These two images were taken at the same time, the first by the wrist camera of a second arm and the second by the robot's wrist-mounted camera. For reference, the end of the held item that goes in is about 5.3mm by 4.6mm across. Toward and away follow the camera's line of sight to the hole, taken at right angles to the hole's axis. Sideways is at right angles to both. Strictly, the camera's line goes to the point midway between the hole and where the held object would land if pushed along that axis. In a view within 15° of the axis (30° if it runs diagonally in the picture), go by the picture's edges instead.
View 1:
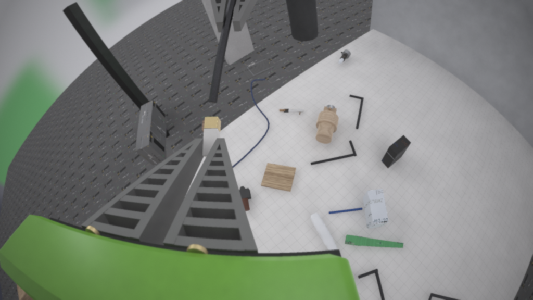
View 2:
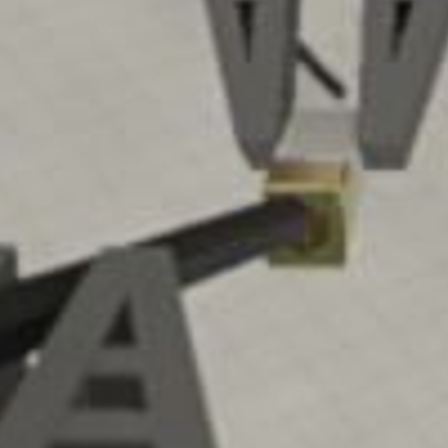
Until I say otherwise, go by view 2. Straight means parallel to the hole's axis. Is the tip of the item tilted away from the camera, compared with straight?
Yes
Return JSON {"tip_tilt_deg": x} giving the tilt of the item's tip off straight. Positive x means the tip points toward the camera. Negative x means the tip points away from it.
{"tip_tilt_deg": -13}
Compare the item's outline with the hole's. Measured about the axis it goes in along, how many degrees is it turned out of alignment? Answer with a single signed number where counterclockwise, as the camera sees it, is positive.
-14 degrees
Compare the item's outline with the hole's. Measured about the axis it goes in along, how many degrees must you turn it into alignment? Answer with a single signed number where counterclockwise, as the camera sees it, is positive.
+14 degrees
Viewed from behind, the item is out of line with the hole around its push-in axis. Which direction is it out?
Clockwise
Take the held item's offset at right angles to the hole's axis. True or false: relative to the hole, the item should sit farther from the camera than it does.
True
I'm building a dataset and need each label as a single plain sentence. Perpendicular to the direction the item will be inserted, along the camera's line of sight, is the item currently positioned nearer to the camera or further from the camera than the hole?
It is positioned nearer to the camera.
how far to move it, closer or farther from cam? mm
farther, 4.5 mm
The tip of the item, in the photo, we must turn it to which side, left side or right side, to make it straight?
left
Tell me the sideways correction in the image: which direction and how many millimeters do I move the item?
Right, 1.8 mm
